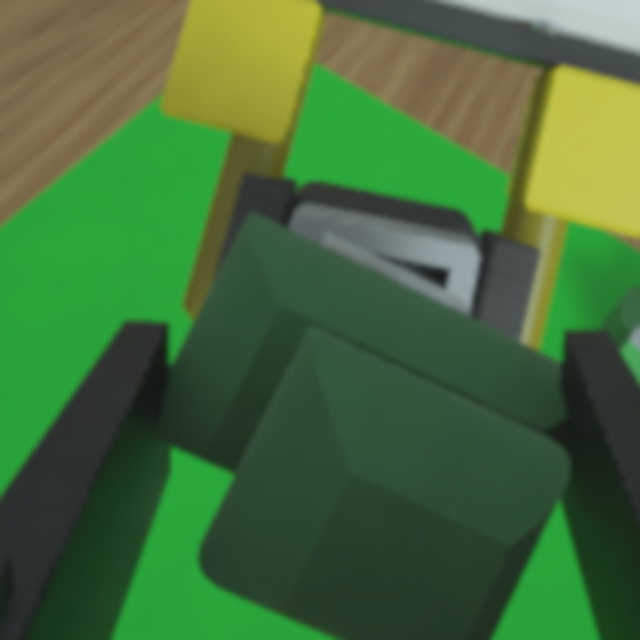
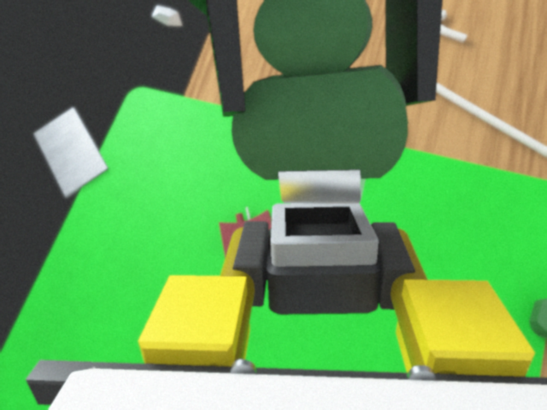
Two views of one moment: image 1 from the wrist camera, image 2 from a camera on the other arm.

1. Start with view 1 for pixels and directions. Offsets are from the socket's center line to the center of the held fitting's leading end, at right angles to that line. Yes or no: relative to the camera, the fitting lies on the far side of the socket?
No
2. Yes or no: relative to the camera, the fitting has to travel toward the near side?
No
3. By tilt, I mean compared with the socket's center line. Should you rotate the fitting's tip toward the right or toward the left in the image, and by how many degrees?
Toward the right, 5°
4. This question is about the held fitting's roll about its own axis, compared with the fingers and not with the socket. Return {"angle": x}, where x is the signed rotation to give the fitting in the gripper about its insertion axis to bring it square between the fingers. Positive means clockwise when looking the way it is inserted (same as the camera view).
{"angle": -25}
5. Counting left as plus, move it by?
-1.2 mm
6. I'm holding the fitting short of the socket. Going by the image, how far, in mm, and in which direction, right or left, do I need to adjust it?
1.2 mm, right
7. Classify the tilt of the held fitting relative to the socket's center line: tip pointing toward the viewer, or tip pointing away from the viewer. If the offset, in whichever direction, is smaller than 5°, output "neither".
neither
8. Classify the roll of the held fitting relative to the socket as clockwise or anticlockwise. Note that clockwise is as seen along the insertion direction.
Clockwise
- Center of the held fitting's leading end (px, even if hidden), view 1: [359, 331]
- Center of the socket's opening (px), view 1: [367, 324]
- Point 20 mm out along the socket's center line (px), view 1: [366, 375]
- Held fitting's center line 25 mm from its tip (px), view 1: [372, 410]
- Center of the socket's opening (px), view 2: [320, 220]
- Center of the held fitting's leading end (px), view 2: [326, 190]
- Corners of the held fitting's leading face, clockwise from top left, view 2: [300, 179], [364, 178], [358, 203], [284, 203]
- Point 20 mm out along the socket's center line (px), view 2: [320, 156]
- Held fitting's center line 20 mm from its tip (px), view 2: [322, 122]
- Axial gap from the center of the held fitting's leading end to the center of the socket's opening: 10.5 mm
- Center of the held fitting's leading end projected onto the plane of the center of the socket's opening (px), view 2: [325, 222]
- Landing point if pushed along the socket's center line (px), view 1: [360, 308]
